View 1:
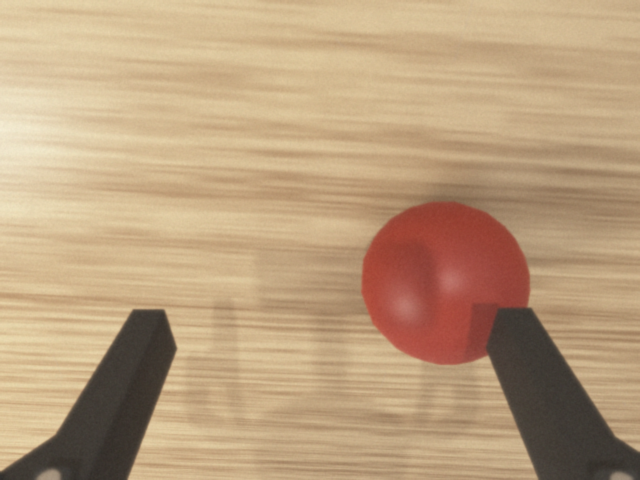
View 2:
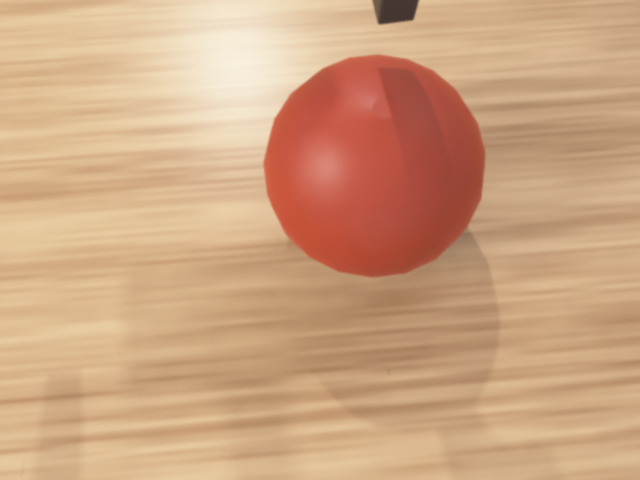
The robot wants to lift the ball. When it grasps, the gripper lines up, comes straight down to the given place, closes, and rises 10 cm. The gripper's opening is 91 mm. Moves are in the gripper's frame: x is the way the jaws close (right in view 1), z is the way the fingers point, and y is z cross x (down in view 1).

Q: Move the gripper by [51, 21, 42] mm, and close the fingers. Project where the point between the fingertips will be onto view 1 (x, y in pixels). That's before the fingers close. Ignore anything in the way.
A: [459, 285]

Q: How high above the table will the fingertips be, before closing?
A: 38 mm

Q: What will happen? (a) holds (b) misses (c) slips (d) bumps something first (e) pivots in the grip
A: a
